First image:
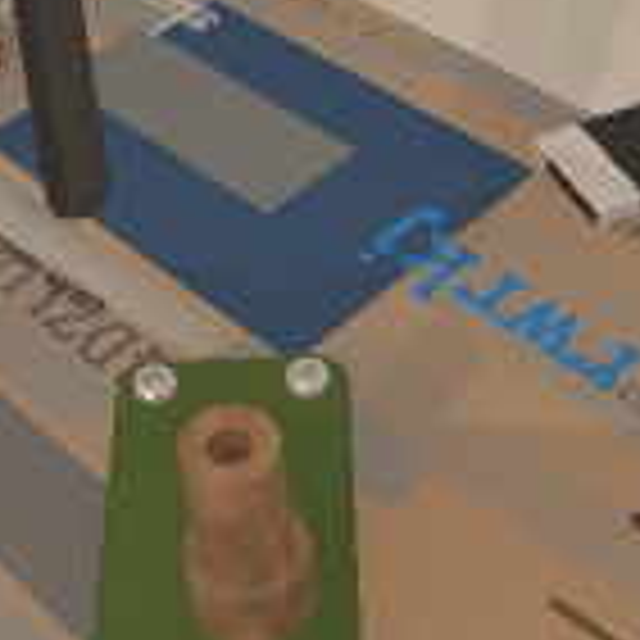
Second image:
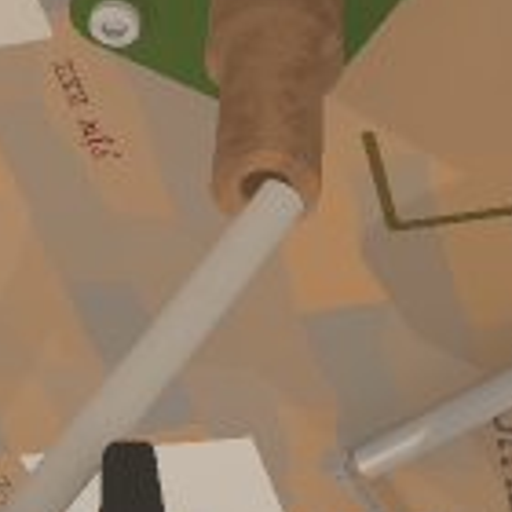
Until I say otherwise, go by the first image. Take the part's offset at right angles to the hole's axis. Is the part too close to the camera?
No.
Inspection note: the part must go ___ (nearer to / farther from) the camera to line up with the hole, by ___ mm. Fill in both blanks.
Nearer to, 8 mm
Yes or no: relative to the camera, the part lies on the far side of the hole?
Yes
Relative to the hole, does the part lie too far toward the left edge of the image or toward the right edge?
It lies too far toward the left edge.
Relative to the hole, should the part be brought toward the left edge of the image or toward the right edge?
It should be brought toward the right edge.
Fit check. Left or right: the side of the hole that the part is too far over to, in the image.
Left
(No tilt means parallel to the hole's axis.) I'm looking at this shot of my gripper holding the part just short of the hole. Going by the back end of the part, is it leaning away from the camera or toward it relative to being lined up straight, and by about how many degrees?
Toward the camera, 19°
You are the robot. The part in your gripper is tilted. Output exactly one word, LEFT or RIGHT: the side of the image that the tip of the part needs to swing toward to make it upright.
LEFT
